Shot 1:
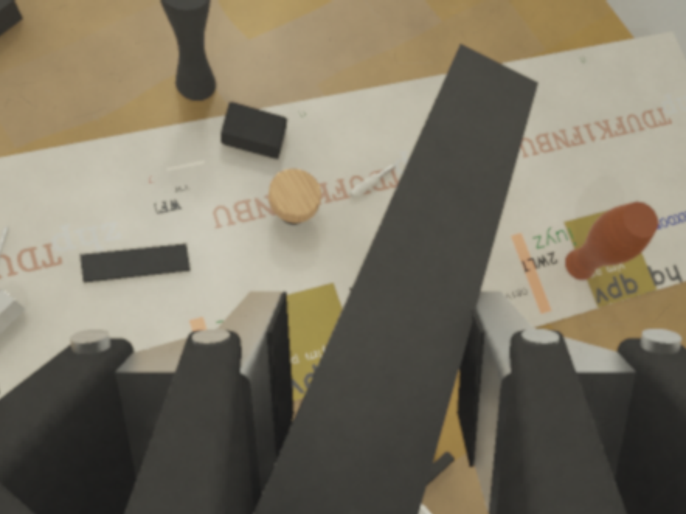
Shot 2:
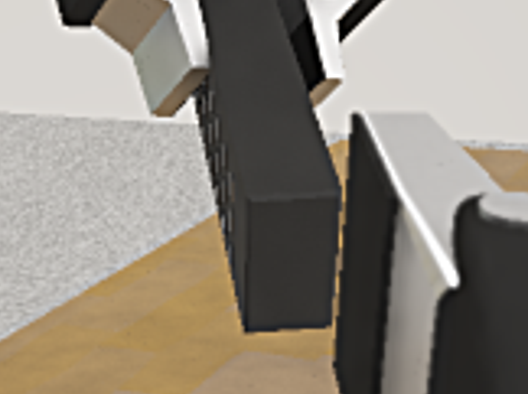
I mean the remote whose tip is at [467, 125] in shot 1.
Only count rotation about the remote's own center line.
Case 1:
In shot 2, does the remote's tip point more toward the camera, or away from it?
toward
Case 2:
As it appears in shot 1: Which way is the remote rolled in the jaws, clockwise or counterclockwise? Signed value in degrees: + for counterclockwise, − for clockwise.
-18
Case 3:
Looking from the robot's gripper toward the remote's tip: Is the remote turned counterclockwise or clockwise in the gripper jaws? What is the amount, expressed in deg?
clockwise, 18°
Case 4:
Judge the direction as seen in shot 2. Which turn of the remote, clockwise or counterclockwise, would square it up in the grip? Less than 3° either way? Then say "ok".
clockwise
